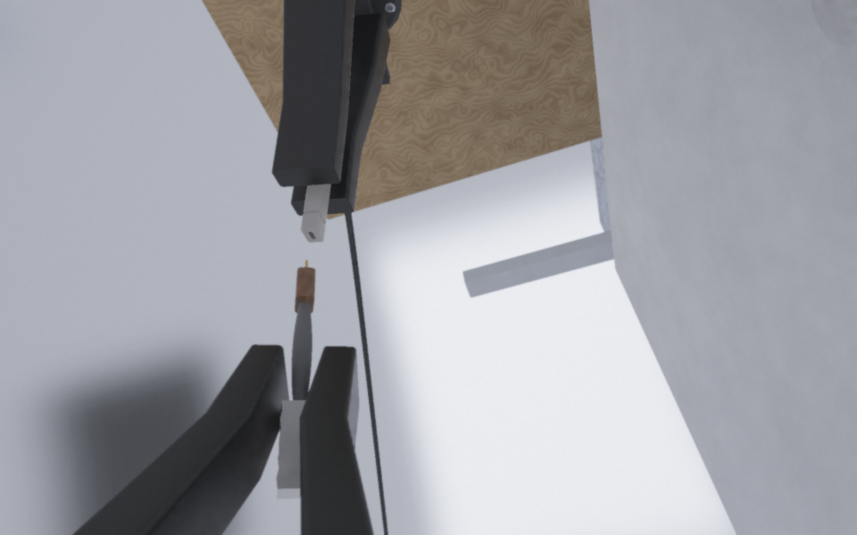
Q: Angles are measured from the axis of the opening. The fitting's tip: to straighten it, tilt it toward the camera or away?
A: Toward, by 5°.

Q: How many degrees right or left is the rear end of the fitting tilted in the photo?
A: 4° right.

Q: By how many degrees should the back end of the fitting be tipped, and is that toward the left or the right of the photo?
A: 4°, toward the left.

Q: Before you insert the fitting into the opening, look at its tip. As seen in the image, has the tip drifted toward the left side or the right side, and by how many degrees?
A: The left side, 4 degrees

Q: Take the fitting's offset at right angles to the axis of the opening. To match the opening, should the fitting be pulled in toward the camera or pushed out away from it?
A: Pushed out

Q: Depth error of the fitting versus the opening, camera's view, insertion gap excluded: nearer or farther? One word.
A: nearer

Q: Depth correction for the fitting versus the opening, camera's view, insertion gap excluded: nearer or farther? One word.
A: farther
